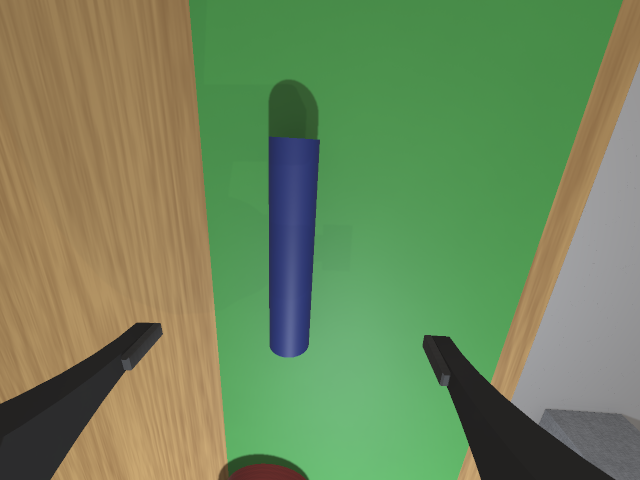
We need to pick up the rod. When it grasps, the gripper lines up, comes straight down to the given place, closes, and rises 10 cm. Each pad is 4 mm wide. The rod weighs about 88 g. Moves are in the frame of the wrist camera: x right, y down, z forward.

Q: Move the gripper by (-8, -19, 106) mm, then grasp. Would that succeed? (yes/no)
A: yes
